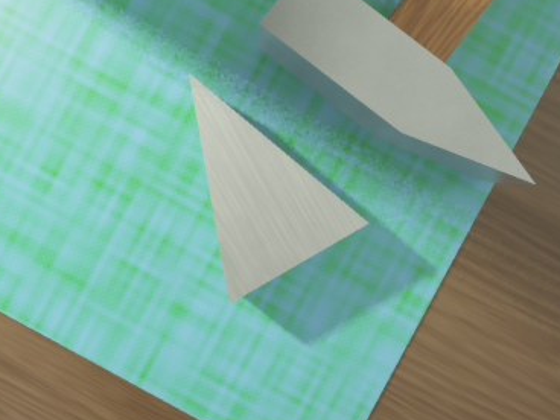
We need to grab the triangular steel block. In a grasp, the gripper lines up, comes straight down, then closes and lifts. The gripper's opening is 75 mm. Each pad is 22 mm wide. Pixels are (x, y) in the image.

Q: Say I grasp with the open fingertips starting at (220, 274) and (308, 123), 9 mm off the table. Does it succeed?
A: No.
